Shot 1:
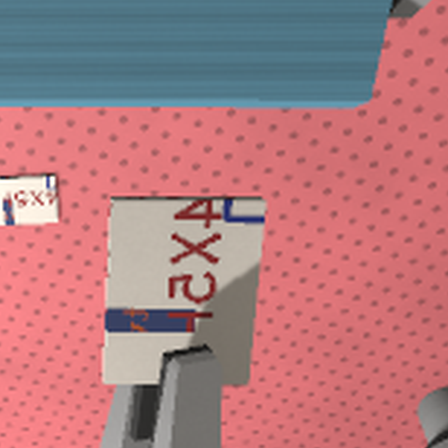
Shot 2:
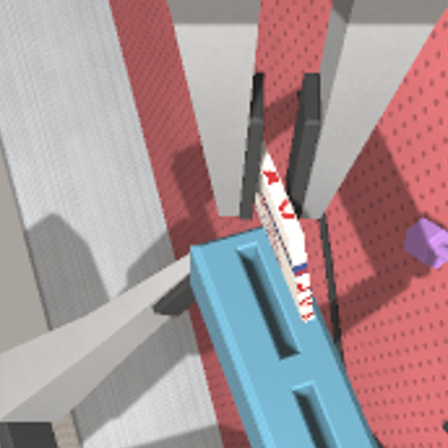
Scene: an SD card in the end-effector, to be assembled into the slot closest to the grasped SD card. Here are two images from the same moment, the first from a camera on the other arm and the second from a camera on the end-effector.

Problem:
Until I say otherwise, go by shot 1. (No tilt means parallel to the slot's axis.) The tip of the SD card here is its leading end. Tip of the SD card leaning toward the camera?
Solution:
No
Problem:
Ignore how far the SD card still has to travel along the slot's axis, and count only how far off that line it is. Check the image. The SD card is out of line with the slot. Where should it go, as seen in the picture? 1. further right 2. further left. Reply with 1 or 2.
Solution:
1
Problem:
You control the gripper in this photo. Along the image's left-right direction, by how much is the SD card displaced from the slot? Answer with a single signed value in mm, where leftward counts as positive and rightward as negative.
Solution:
+3.1 mm
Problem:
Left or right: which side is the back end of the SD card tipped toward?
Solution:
Right
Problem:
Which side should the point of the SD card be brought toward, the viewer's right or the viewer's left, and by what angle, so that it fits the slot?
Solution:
The viewer's right, 3°
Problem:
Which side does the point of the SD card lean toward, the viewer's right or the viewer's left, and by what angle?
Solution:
The viewer's left, 3°
